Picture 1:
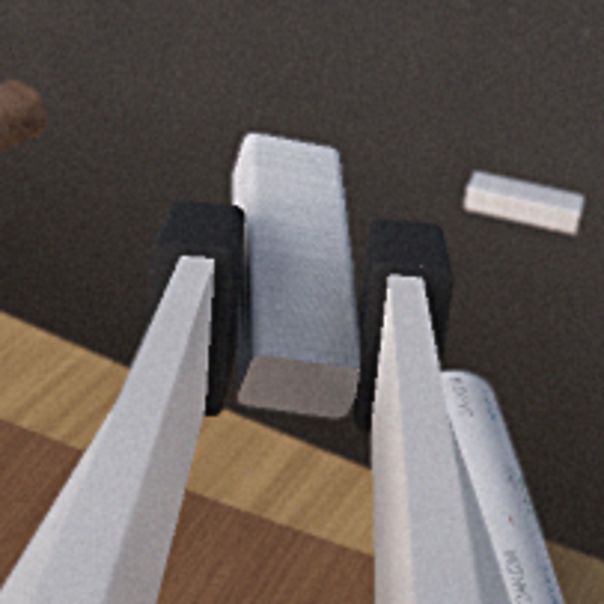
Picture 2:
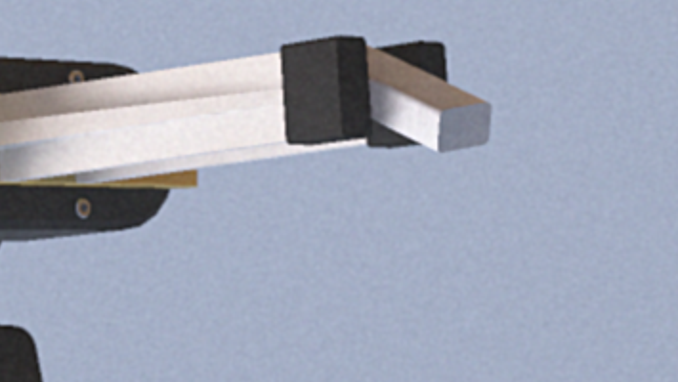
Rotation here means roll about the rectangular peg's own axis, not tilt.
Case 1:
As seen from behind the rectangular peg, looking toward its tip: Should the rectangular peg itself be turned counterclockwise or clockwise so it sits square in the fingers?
Counterclockwise
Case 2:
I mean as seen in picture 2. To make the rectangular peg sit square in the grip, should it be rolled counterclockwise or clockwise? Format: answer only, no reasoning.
Clockwise
